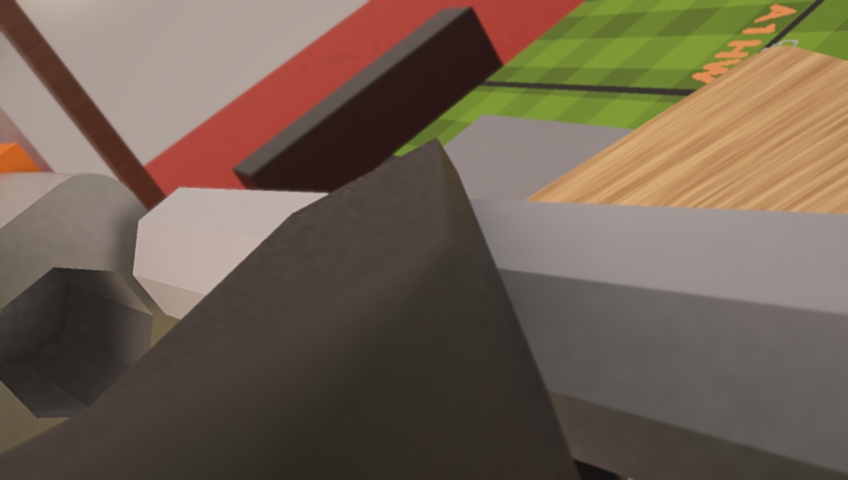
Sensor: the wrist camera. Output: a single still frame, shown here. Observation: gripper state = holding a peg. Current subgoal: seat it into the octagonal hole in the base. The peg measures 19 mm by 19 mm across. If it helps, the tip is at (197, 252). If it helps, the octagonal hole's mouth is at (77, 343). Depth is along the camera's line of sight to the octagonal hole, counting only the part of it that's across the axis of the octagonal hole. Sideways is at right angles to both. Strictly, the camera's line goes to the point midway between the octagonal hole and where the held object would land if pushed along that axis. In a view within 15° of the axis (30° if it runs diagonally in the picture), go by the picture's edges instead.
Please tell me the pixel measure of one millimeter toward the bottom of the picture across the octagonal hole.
7.0
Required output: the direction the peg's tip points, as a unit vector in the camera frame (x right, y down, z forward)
[-0.58, -0.06, 0.81]
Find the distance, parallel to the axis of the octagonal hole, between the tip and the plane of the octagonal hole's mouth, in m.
0.0053 m
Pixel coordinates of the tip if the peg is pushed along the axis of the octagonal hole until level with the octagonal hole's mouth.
(184, 250)
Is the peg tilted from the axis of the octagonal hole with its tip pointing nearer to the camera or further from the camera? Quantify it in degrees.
0 degrees
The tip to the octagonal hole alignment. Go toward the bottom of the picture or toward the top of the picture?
down
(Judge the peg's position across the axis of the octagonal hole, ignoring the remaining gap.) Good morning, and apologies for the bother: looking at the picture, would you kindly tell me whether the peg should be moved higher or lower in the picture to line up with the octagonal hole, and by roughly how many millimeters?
Lower, by 18.3 mm
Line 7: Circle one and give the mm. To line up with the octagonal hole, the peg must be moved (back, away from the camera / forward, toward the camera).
Forward, toward the camera, 10.3 mm
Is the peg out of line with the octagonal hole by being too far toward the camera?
No
